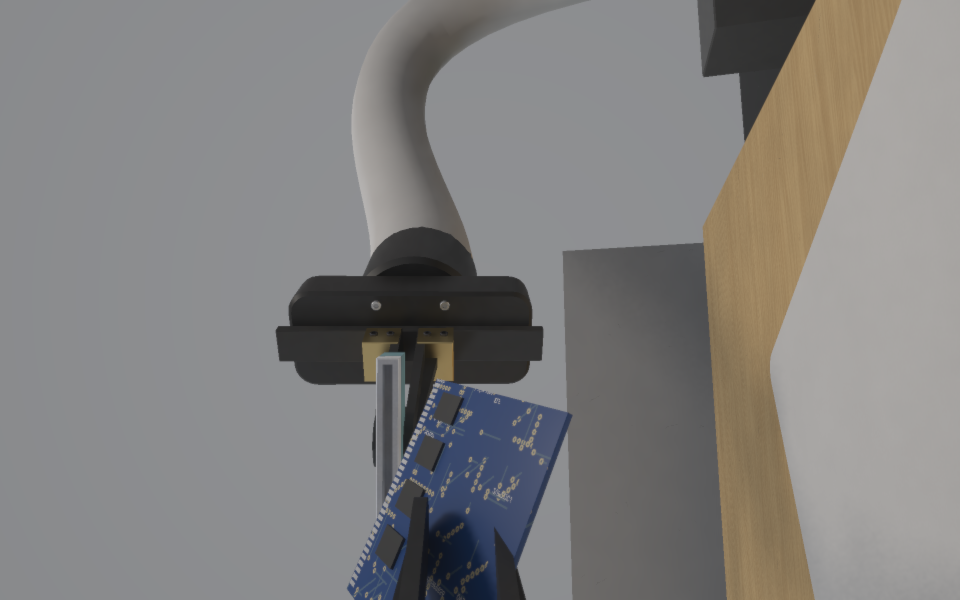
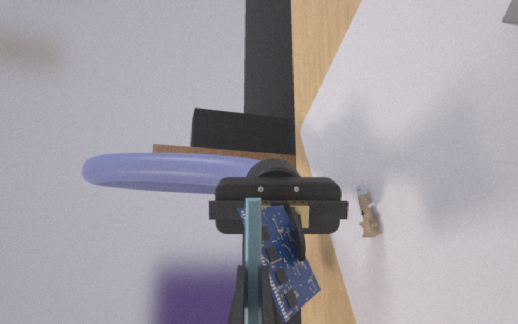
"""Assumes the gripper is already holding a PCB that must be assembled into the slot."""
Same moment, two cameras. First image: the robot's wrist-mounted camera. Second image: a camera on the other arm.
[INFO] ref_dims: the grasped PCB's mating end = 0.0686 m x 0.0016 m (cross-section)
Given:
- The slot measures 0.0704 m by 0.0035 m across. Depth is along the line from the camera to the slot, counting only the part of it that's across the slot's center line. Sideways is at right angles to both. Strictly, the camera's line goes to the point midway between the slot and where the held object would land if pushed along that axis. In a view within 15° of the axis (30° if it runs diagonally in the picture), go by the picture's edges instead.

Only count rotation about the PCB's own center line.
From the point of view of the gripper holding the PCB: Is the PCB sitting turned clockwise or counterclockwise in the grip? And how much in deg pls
clockwise, 26.2°

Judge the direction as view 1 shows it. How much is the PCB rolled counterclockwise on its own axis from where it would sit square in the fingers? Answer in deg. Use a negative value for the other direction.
-26.2

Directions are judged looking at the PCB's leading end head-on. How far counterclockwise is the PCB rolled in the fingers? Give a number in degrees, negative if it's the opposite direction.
+26.2

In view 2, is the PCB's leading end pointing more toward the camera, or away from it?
toward

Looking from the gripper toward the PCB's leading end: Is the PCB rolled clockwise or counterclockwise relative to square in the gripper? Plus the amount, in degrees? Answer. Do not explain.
clockwise, 26.2°
